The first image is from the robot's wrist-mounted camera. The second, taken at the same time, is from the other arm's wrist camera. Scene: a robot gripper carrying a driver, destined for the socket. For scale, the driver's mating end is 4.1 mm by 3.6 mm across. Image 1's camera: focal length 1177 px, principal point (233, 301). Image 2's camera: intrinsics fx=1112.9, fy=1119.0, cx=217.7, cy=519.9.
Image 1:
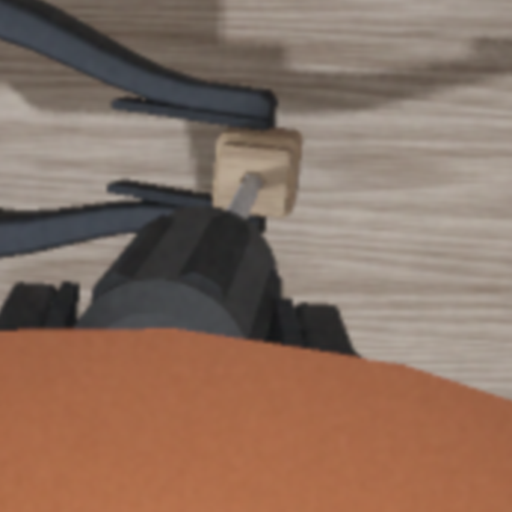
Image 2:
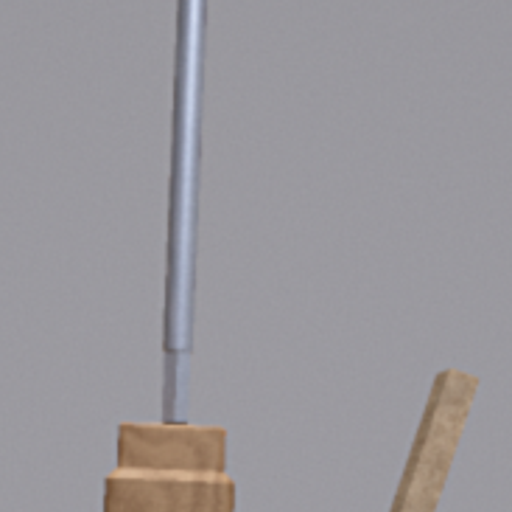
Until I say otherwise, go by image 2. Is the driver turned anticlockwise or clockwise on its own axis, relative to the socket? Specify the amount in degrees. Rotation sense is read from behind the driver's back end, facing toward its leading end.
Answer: Hard to tell from this view: somewhere between 16° clockwise and 19° anticlockwise. A closer look or another angle would help.
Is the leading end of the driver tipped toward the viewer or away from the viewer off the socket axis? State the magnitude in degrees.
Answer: 0°
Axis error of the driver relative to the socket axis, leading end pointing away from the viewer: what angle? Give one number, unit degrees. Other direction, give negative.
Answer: 0
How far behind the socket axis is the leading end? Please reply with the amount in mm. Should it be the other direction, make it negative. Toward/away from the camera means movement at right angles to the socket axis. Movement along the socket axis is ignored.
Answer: 0.0
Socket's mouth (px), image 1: (252, 181)
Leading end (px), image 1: (252, 183)
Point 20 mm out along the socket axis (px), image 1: (243, 200)
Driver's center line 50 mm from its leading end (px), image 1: (224, 238)
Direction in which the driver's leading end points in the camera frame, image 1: [0.11, -0.28, 0.95]
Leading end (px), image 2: (174, 424)
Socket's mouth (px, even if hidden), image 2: (172, 429)
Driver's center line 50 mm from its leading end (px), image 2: (189, 59)
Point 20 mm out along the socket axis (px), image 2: (178, 283)
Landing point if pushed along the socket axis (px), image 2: (174, 429)
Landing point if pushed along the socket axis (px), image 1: (252, 182)
